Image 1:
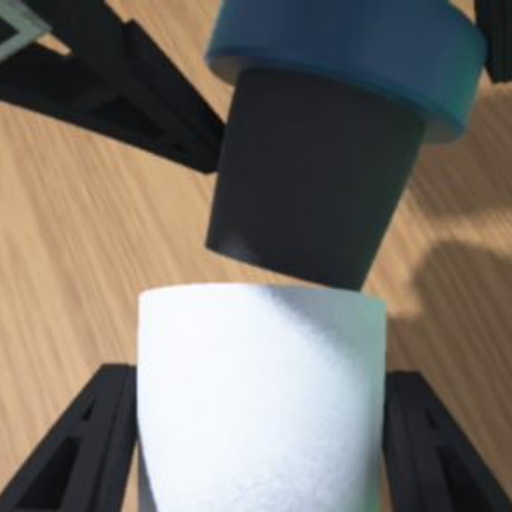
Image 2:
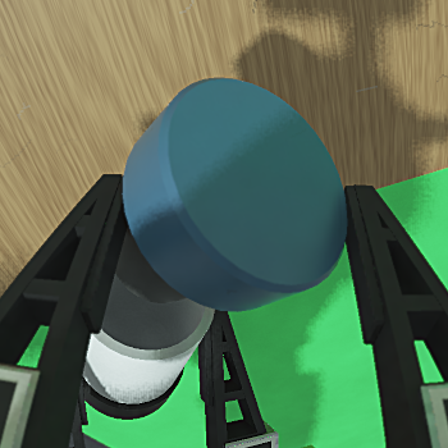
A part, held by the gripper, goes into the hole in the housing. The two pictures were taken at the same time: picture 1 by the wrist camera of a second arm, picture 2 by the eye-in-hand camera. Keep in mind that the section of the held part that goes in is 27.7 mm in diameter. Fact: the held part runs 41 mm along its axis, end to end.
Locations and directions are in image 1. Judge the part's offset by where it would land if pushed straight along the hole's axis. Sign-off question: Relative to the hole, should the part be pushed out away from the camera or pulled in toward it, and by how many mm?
In toward the camera, 7.1 mm
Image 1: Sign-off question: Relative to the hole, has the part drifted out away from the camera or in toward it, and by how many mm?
Out away from the camera, 7.1 mm
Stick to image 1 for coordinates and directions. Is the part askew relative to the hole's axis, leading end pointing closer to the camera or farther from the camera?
farther
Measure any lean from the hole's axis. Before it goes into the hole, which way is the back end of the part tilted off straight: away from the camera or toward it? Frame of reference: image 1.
The back end is tilted 14° toward the camera.
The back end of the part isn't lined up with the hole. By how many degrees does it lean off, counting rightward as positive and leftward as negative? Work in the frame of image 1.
+15°
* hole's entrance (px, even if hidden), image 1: (263, 300)
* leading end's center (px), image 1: (283, 267)
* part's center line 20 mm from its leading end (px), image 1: (321, 138)
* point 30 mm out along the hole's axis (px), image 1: (267, 96)
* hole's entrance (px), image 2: (146, 292)
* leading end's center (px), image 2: (156, 252)
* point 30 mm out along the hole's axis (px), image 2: (170, 213)
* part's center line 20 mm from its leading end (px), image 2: (202, 220)
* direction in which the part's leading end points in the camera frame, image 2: [-0.60, 0.36, 0.71]
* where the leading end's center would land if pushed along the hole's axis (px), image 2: (153, 265)
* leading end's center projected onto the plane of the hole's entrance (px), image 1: (282, 305)
